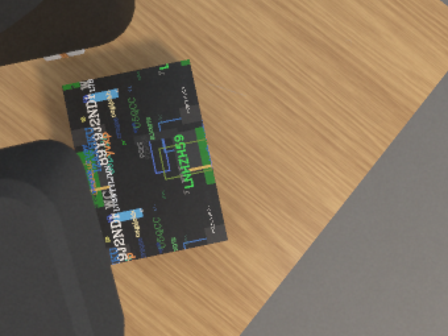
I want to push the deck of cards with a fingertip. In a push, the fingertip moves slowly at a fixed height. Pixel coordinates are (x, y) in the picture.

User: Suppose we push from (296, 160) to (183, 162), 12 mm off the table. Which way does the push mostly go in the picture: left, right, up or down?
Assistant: left

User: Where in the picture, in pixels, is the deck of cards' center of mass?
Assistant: (144, 161)

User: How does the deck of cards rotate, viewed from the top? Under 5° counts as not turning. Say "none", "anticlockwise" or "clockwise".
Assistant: none
